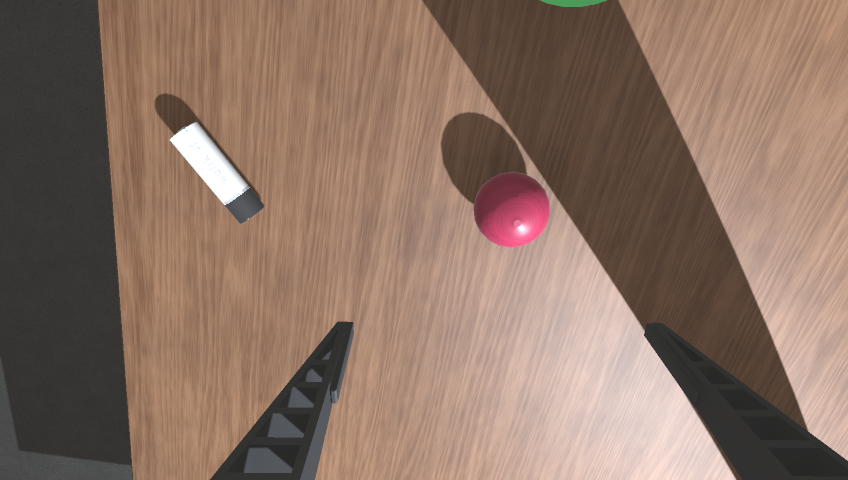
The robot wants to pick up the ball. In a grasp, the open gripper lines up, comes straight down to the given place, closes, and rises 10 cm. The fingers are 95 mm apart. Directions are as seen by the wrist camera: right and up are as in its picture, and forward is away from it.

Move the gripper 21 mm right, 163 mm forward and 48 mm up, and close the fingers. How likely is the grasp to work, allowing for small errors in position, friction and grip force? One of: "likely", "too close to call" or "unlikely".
likely

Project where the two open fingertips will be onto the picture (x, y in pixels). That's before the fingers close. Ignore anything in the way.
[421, 210] and [565, 211]

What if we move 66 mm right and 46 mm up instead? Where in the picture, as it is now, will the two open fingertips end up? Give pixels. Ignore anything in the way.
[556, 187] and [847, 188]

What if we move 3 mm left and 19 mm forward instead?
[351, 318] and [612, 319]
